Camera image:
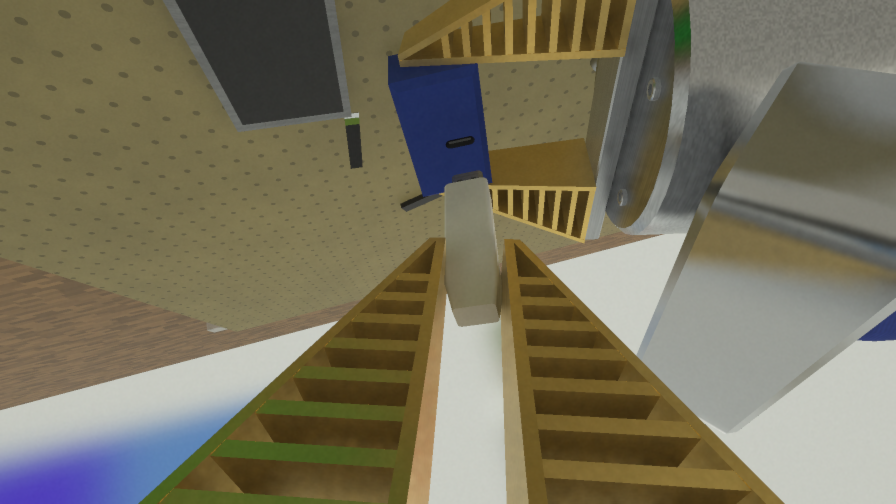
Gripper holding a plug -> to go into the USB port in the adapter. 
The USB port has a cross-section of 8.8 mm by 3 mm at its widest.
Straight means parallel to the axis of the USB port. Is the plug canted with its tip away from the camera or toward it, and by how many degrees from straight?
Tip away from the camera, 3°

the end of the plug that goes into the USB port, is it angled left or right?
right

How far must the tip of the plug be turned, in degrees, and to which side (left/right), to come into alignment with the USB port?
5 degrees, left

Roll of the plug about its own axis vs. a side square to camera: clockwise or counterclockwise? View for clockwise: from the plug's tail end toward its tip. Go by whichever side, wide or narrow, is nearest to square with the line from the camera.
Counterclockwise

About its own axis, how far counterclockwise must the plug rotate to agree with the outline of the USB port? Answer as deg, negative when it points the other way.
-3

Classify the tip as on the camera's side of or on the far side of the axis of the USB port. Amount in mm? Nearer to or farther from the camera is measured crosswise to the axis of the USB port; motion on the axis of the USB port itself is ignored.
Camera's side, 1 mm

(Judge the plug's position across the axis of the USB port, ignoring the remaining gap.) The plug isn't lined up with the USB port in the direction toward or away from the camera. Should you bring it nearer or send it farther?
Farther

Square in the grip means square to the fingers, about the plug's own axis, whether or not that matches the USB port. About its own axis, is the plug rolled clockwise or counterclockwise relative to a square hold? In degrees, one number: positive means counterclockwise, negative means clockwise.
12
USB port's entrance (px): (460, 142)
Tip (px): (467, 175)
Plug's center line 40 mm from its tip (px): (475, 298)
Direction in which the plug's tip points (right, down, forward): [-0.01, -0.74, 0.68]

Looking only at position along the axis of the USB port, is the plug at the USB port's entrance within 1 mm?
No
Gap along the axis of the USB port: 17 mm
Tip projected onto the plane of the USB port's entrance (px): (459, 138)
